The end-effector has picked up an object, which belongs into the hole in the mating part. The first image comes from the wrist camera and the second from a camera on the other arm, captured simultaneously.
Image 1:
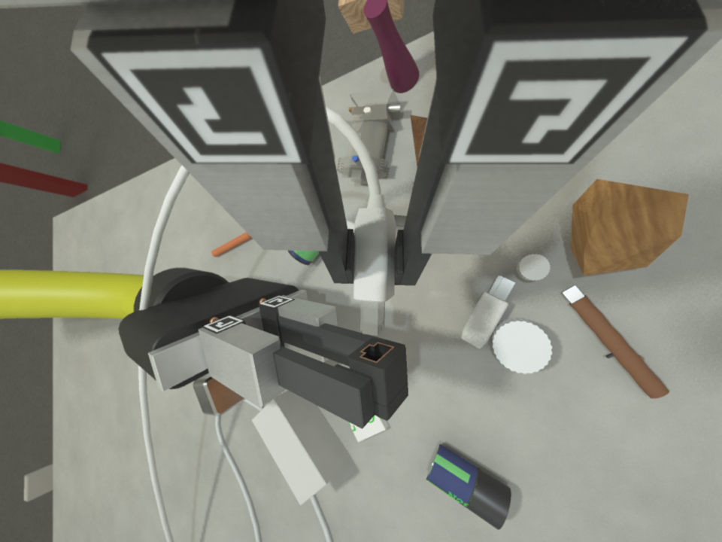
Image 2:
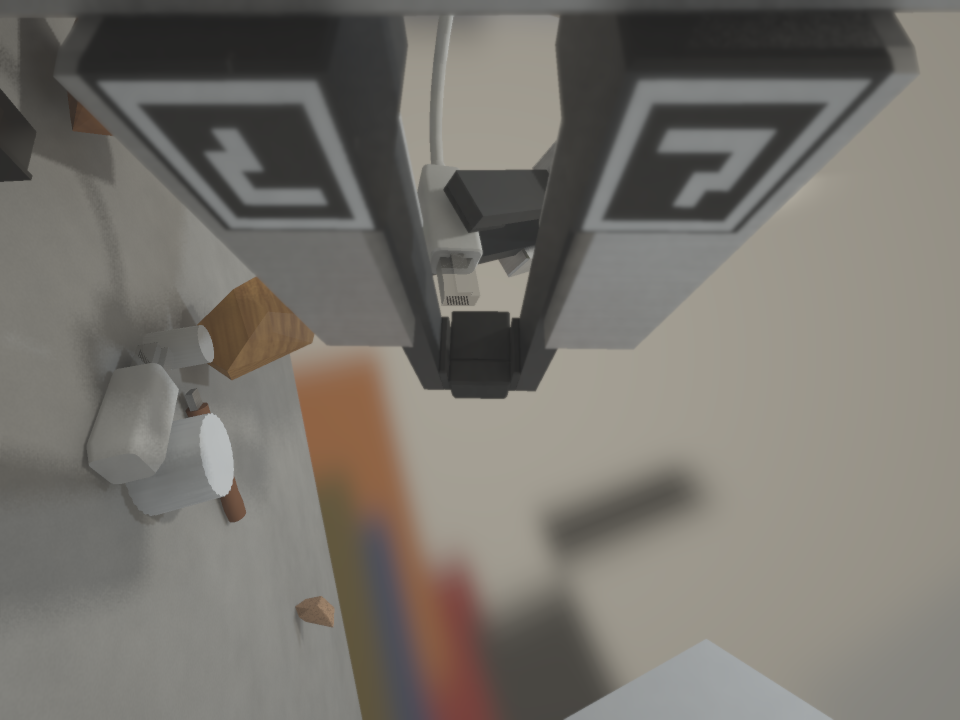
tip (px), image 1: (373, 331)
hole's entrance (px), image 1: (377, 351)
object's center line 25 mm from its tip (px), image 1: (375, 274)
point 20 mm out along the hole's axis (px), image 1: (373, 307)
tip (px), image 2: (461, 301)
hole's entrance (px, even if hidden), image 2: (480, 323)
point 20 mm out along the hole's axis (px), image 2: (481, 272)
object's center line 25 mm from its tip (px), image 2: (450, 238)
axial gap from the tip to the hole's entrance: 0.52 cm
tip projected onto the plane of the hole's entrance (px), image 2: (460, 315)
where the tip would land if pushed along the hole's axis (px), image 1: (374, 341)
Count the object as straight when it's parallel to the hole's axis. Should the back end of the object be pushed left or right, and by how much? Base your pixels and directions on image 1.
Left, 6°
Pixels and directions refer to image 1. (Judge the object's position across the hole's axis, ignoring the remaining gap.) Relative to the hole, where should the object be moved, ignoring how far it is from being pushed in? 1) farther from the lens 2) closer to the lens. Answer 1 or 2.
2
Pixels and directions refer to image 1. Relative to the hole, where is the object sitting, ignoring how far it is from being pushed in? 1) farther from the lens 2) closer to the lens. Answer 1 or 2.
1
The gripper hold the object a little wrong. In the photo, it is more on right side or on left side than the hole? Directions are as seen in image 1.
Left side
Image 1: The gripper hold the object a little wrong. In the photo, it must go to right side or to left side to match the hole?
Right side
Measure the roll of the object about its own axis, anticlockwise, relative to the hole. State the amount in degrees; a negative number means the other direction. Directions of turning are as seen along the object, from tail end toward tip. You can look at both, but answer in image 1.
17
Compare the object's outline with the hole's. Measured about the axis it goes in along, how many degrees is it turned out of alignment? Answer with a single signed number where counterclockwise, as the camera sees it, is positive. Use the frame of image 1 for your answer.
+17 degrees
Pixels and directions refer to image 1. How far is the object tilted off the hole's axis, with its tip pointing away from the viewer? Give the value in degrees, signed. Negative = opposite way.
-9
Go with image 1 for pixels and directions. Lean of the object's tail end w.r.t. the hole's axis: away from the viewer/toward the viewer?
away
